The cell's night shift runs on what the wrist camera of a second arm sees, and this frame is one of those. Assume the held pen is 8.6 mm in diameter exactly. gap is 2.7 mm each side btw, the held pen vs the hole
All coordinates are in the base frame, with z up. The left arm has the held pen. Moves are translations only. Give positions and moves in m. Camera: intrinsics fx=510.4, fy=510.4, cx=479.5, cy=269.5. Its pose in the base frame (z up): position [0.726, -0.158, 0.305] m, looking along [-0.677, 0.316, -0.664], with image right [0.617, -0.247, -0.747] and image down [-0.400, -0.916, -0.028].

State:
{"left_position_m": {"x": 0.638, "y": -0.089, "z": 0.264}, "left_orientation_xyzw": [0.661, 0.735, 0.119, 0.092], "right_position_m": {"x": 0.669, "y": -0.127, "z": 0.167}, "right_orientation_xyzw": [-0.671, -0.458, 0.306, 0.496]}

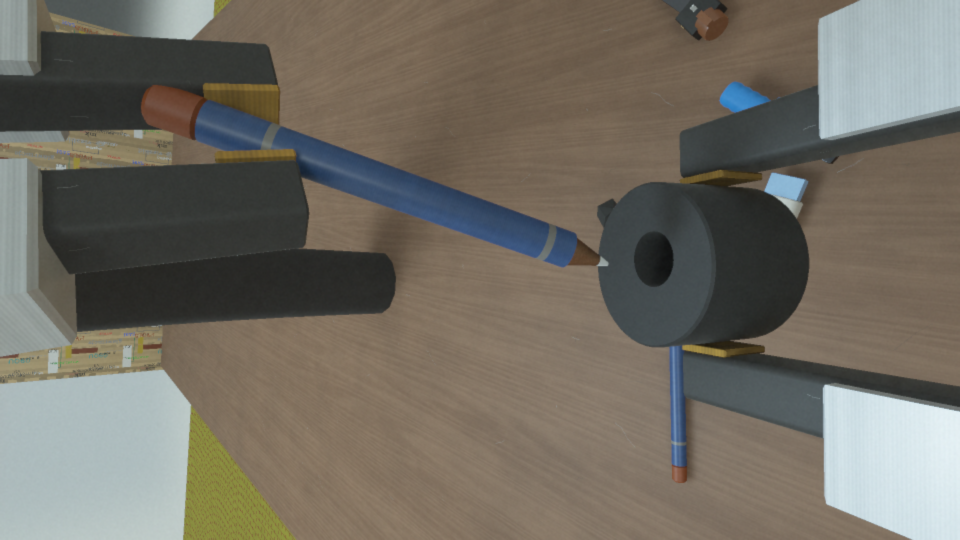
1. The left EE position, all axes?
{"x": 0.638, "y": -0.089, "z": 0.264}
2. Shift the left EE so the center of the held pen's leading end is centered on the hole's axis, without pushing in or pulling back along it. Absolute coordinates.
{"x": 0.637, "y": -0.087, "z": 0.264}
